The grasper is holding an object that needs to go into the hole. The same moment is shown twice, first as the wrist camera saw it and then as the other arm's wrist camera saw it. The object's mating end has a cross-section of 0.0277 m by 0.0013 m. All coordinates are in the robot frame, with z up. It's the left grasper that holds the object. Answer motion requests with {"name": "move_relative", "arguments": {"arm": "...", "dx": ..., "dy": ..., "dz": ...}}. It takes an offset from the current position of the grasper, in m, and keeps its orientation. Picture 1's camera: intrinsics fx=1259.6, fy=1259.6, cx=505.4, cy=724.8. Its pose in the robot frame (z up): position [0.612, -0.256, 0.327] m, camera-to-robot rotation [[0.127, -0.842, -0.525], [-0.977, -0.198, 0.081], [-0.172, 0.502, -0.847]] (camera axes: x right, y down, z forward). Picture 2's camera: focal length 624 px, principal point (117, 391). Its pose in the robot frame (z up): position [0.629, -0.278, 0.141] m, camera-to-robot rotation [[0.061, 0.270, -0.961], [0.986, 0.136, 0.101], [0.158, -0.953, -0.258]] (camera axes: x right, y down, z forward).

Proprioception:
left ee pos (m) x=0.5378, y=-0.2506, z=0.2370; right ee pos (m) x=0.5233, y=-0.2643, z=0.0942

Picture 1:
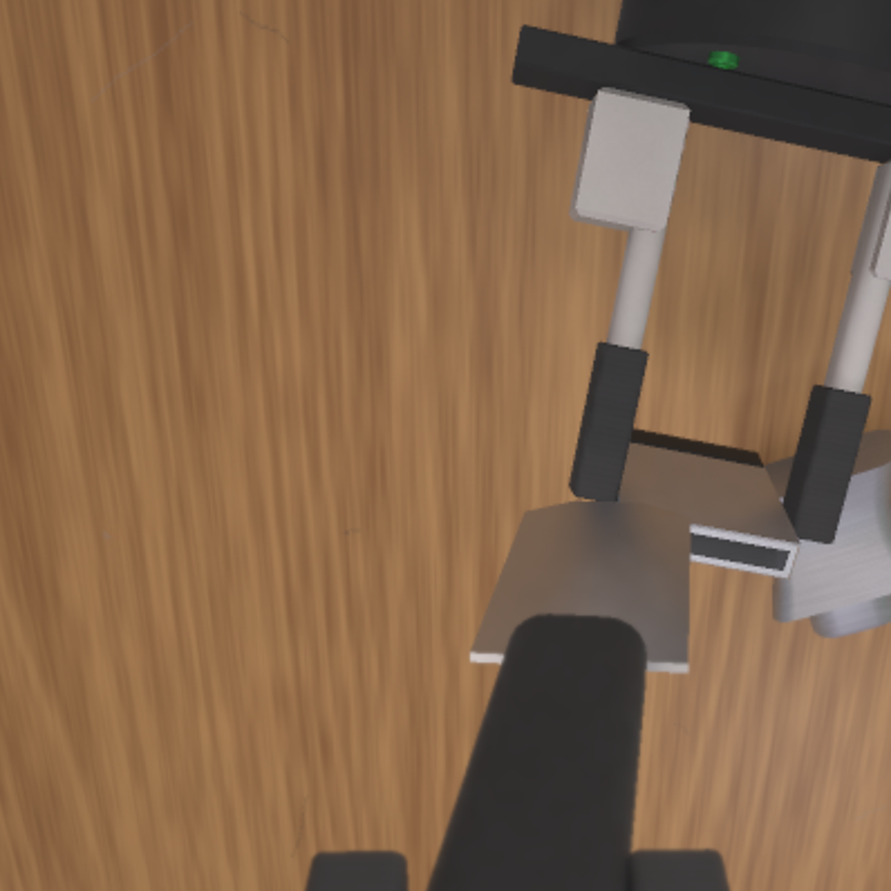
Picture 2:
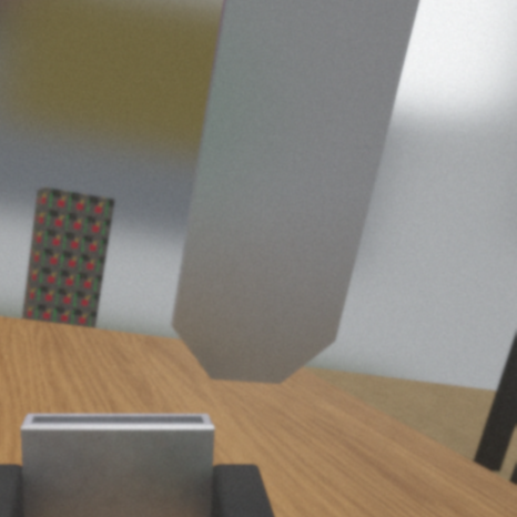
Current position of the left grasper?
x=0.5378, y=-0.2506, z=0.2370
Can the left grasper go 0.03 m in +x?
{"name": "move_relative", "arguments": {"arm": "left", "dx": 0.0300, "dy": 0.0000, "dz": 0.0000}}
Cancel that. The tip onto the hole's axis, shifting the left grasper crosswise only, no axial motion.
{"name": "move_relative", "arguments": {"arm": "left", "dx": -0.0094, "dy": -0.0199, "dz": -0.0031}}
